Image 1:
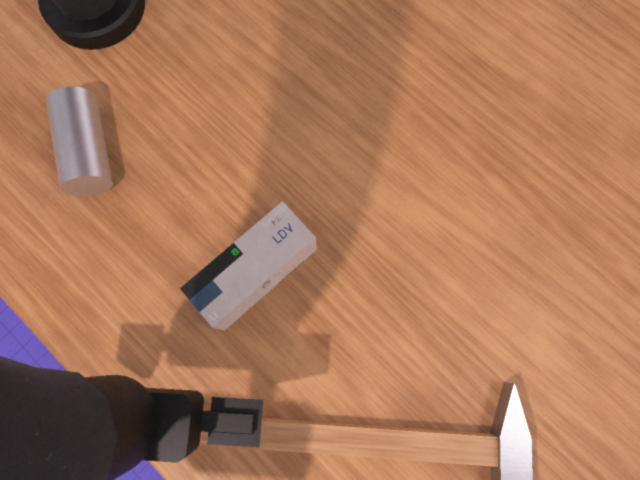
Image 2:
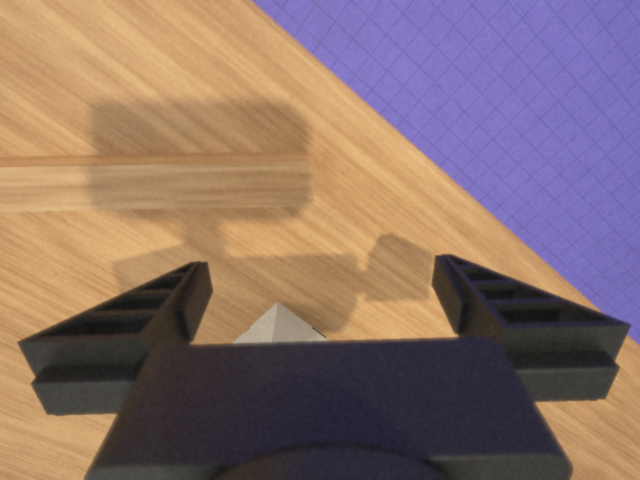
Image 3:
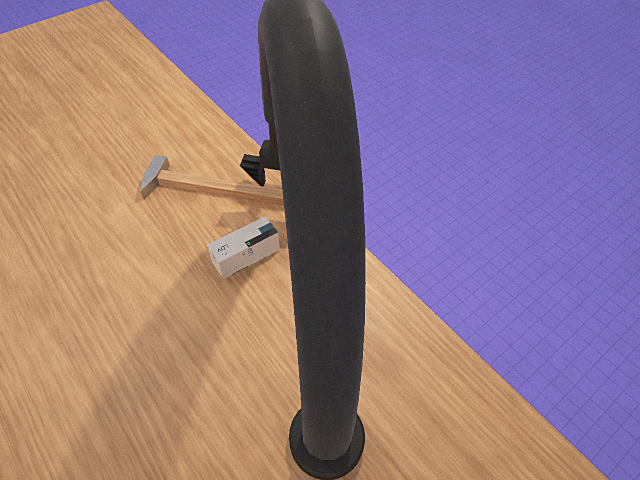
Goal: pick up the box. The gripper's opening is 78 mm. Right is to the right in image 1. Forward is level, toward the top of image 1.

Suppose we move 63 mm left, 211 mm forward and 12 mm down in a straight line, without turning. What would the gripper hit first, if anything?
Nothing
